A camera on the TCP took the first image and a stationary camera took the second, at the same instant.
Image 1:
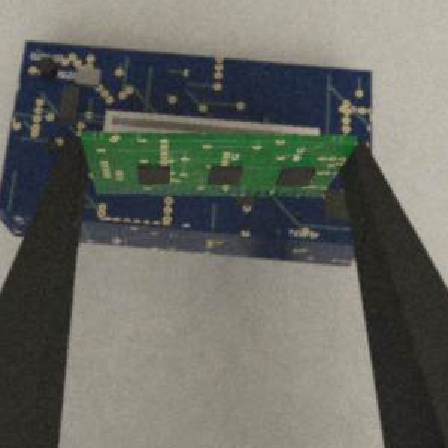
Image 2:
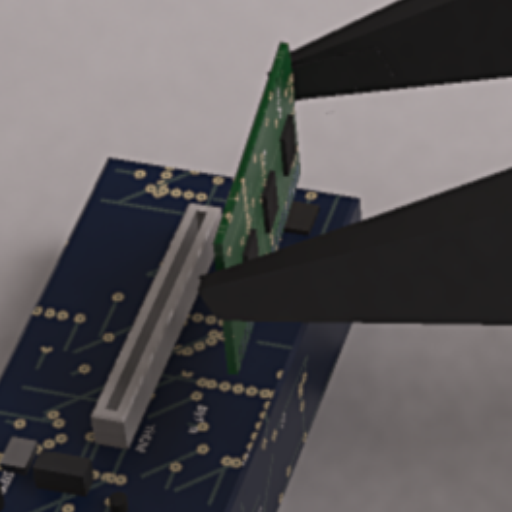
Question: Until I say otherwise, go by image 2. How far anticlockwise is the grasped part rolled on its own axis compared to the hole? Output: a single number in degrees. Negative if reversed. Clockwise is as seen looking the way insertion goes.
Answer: 5

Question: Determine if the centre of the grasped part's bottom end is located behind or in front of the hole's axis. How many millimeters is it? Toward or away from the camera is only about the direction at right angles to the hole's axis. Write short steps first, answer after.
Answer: Image 2: lower end at (265, 271), hole at (157, 307)
Image 1: lower end at (209, 192), hole at (211, 129)
Let g be the gap along the axis, d the offset away from image 2's camera, and s the offset to the right in image 2
s ≈ 19.1 mm
In image 2 it looks 3.6 mm out along the axis: 0.7 g + 0.71 d - 0.02 s = 3.6
In image 1 it looks 1.5 mm across the axis (right is positive): 0.89 d + 0.45 s = 1.5
Solving: g = 13.8 mm, d = -8.0 mm
=> 8.0 mm in front

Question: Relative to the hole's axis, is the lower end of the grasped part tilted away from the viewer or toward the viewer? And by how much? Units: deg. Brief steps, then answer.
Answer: If it were straight, the grasped part would be seen about 45° from end-on
It's seen about 45° from end-on
Its tail end leans 45 - 45 = 0°
=> 0 degrees
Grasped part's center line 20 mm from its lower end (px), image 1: (215, 159)
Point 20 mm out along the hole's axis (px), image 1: (217, 93)
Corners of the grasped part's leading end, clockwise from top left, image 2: (291, 174), (300, 175), (238, 373), (228, 372)
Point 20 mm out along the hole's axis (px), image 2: (146, 225)
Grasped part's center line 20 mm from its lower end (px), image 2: (256, 186)
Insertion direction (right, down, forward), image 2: [0.04, 0.74, 0.67]
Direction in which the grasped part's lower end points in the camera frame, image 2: [0.04, 0.74, 0.67]
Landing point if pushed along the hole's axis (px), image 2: (271, 327)
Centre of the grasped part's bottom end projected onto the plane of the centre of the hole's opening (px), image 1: (205, 210)

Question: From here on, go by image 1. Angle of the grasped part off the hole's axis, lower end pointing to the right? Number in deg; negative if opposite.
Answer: 0

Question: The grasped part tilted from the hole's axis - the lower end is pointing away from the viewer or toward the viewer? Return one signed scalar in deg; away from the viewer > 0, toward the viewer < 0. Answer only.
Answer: 0

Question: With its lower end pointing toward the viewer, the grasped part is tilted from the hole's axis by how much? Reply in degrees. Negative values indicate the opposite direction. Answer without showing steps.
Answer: 0
